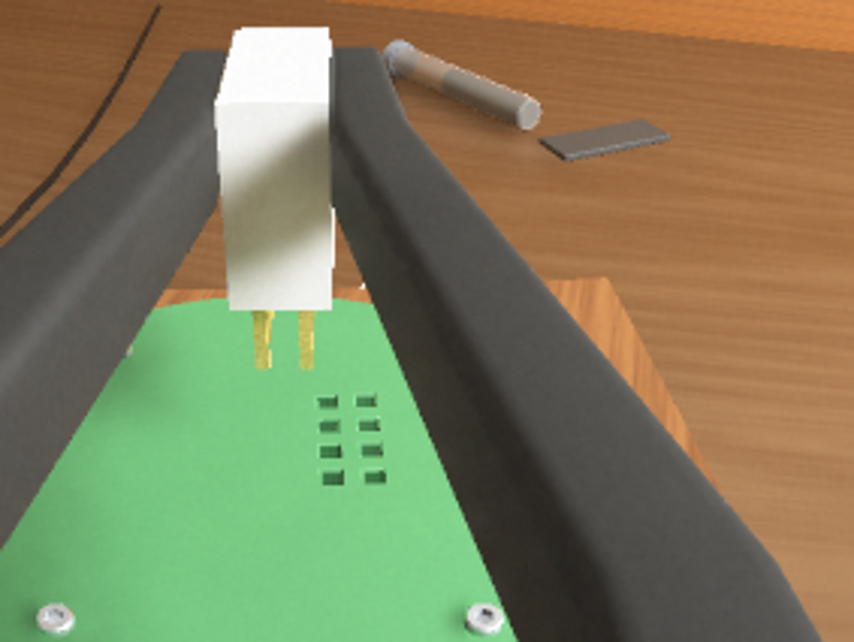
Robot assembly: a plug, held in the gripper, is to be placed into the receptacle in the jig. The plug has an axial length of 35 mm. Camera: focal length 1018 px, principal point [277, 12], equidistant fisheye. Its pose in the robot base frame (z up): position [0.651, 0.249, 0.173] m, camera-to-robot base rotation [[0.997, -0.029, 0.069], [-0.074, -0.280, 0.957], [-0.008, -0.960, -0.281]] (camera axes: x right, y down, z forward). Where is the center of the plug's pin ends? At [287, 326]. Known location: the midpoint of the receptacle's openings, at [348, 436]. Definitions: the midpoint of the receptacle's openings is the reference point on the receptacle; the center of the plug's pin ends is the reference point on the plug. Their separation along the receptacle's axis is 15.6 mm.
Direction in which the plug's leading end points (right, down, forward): [0.04, 0.95, 0.31]
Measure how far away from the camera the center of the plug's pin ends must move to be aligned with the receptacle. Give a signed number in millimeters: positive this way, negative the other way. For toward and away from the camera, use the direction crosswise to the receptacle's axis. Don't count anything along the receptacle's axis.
-2.5
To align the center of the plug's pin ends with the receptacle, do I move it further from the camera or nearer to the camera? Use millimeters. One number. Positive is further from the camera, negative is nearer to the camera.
-2.5
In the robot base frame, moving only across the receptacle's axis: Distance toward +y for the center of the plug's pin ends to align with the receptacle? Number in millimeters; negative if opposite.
-3.4
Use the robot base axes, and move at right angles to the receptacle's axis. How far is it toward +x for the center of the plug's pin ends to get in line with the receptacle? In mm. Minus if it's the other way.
+7.5
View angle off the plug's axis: 54°
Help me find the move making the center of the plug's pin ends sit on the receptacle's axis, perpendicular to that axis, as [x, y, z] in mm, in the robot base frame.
[7.5, -3.4, 0.0]
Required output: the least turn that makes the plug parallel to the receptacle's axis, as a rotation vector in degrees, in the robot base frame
[-2, 2, 0]
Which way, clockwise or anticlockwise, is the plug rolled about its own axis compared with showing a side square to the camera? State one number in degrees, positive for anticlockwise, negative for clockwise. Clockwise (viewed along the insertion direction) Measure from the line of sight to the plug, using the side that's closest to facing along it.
-4
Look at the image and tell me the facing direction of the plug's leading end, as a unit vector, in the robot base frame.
[0.03, 0.03, -1.00]
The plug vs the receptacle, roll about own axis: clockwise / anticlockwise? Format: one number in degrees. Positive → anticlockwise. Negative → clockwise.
-3
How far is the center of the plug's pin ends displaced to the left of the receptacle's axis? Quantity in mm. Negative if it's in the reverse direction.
+7.8
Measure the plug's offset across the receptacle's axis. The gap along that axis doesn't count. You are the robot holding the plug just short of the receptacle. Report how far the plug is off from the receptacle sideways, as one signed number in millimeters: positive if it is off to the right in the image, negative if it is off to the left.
-7.8 mm
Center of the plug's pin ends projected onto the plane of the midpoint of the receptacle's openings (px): [288, 424]
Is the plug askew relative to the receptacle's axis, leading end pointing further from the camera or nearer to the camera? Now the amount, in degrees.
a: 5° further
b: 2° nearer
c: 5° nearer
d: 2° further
d
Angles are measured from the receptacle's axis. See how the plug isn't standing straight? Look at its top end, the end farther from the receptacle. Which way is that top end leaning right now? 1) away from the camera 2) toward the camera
2
